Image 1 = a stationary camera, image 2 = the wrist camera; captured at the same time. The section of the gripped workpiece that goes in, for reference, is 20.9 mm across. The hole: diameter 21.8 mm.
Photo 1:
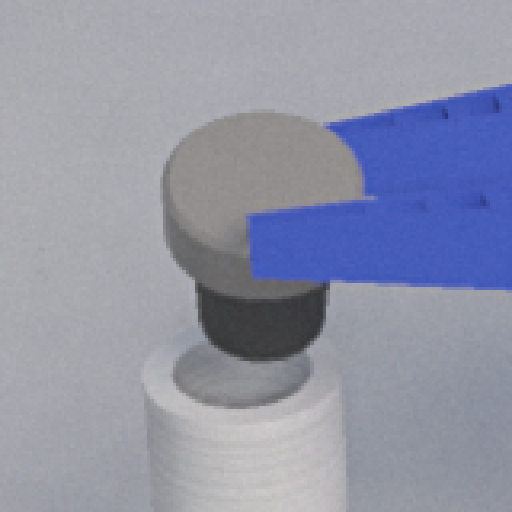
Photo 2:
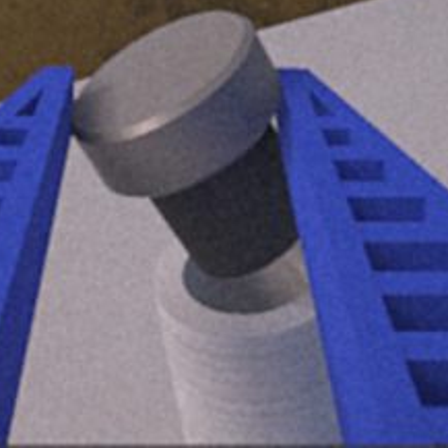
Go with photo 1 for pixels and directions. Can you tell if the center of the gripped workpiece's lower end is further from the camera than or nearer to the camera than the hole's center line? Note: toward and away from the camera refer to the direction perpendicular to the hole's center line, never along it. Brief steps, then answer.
Photo 1: bottom at [262, 313], hole at [242, 370]
Photo 2: bottom at [251, 228], hole at [250, 266]
Let g be the gap along the axis, d the offset away from photo 1's camera, and s the offset to the right in photo 1
s ≈ 3.6 mm
In photo 1 it looks 8.5 mm out along the axis: 0.85 g + 0.52 d = 8.5
In photo 2 it looks 1.0 mm across the axis (right is positive): 1.0 d - 0.06 s = 1.0
Solving: g = 9.3 mm, d = 1.2 mm
Answer: further
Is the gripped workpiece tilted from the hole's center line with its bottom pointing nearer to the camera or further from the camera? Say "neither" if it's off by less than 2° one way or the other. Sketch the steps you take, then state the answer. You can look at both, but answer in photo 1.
If it were straight, the gripped workpiece would be seen about 60° from end-on
It's seen about 41° from end-on
Its tail end leans 60 - 41 = 19° nearer to the camera, so its bottom points further from the camera
Answer: further
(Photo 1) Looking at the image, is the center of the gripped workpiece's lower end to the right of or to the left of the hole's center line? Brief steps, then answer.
Bottom at [262, 313], hole at [242, 370]
Gap along the axis ≈ 9.2 mm
Pushed straight in, it lands at [265, 364]
Its miss has a component of 23.1 px to the right
Scale that way ≈ 6.48 px/mm
Offset = 23.1 / 6.48 = 3.6 mm
Answer: right
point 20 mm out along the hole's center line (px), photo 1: [235, 256]
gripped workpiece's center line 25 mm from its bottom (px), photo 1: [262, 199]
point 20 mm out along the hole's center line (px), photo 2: [231, 152]
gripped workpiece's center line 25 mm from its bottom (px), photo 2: [172, 94]
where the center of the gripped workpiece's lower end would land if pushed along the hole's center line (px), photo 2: [260, 280]
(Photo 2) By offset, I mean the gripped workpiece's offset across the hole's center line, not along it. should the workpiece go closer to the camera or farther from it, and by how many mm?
farther from the camera, 3.6 mm
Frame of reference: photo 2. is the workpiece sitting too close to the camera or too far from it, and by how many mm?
too close to the camera, 3.6 mm
